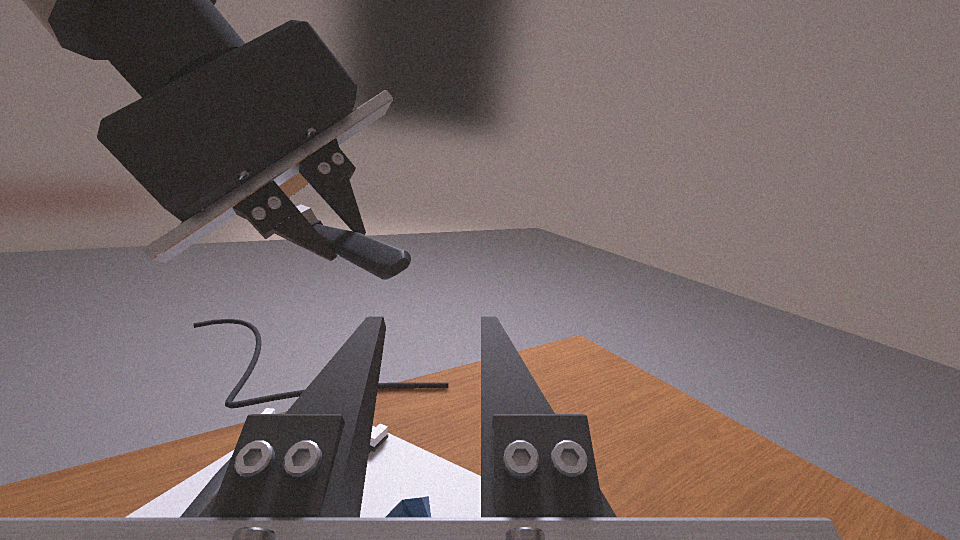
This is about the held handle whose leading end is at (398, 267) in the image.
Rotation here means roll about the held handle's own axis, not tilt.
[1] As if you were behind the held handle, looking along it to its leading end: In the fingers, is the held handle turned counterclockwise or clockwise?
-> Counterclockwise
